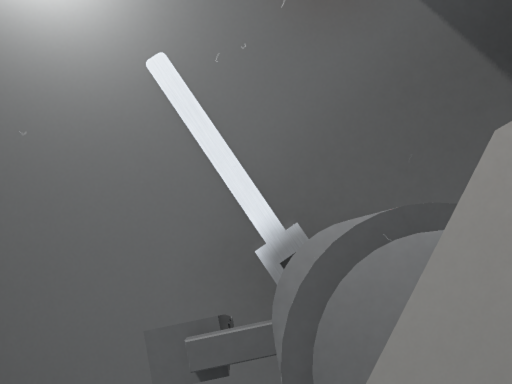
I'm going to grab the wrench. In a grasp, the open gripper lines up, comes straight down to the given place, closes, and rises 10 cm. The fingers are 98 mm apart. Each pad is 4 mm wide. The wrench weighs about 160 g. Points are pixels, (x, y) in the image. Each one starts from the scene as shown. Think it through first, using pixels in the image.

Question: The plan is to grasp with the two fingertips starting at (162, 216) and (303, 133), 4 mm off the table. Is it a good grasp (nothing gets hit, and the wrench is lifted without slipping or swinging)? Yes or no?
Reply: Way in: clear.
The fingers overlap it by 4 mm from their tips.
Width at the pads: 13 mm
Once gripped, the pads press on it head-on.
Weight: about 160 g
Center of mass: (235, 177), 2 mm horizontally from the middle of where it's gripped
The pads can hold that.
Answer: Yes

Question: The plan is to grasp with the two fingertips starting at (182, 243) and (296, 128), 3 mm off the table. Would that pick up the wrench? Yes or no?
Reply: Way in: clear.
The fingers overlap it by 5 mm from their tips.
Width at the pads: 14 mm
Once gripped, the pads press on it about 10° from head-on.
Weight: about 160 g
Center of mass: (235, 177), 6 mm horizontally from the middle of where it's gripped
The pads can hold that.
Answer: Yes
